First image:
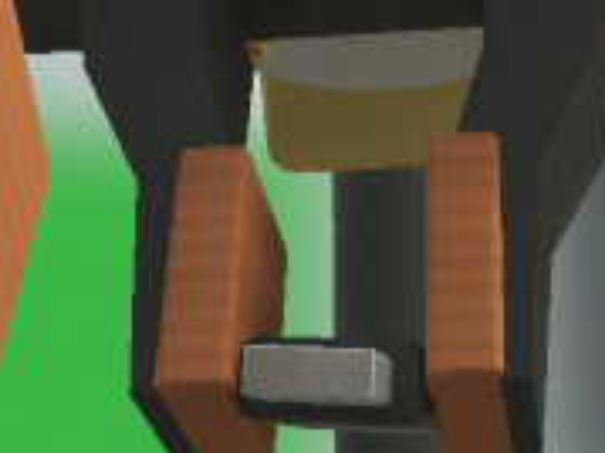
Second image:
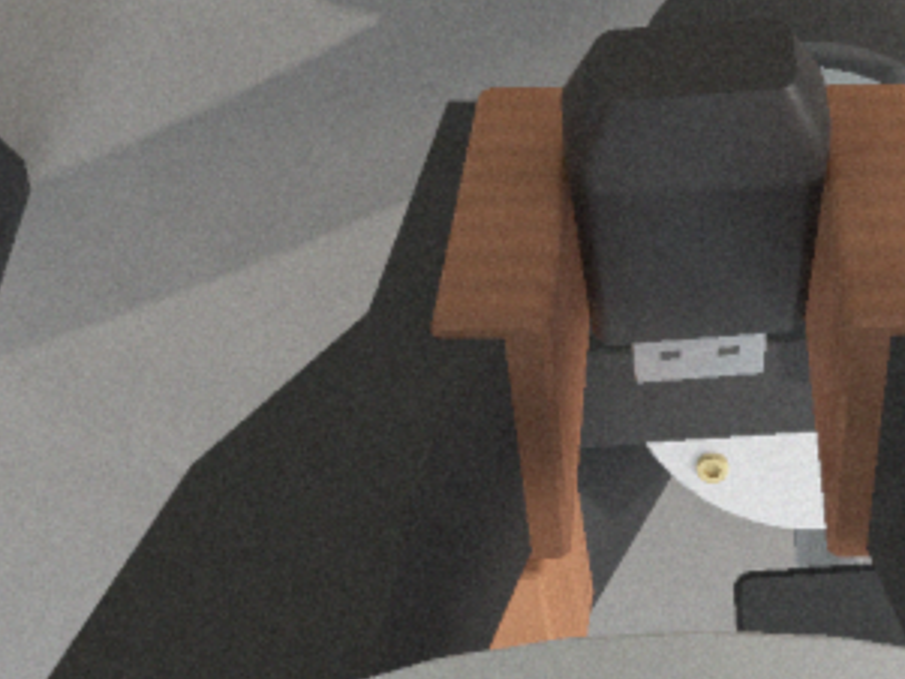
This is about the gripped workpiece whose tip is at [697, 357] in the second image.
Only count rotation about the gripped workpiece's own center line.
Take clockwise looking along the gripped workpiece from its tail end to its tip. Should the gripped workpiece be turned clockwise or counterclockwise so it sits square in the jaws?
clockwise

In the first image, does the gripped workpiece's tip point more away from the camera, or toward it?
toward
